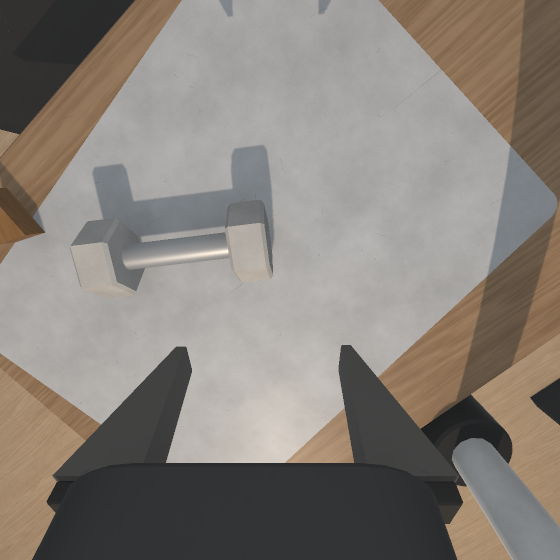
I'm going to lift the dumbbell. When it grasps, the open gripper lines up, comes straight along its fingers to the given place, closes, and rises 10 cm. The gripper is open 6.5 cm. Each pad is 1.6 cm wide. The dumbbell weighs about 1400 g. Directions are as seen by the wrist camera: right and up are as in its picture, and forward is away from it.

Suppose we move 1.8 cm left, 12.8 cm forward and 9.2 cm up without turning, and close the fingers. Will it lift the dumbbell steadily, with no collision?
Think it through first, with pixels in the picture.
Open fingertips: (210, 210) and (289, 208)
Their height above the table: 5.7 cm
Way in: clear.
The fingers overlap it by 0.9 cm from their tips.
They only catch its edge, so the first finger pushes it aside.
Answer: No
